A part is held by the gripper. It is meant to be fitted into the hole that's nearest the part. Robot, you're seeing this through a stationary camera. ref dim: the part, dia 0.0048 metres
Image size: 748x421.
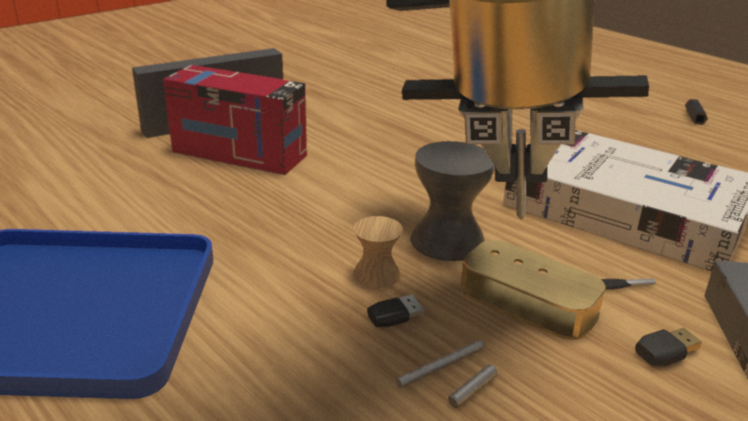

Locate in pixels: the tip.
(521,219)

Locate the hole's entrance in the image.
(518,261)

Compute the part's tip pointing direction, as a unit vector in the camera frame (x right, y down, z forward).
[0.11, 0.83, 0.55]

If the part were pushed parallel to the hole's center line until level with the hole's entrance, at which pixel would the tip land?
(515,258)

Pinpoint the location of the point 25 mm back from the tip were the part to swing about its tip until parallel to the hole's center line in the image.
(527,176)

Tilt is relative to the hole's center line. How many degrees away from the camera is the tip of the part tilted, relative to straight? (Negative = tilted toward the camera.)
6°

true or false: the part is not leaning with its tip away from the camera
false

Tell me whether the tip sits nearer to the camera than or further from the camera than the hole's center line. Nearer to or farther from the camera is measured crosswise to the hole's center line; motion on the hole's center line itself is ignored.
Further

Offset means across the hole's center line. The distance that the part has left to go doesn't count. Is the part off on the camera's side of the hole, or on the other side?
the other side

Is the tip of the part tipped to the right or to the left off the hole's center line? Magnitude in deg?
Right, 7°

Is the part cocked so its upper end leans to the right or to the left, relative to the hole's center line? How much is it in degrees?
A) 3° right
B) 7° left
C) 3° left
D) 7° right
B
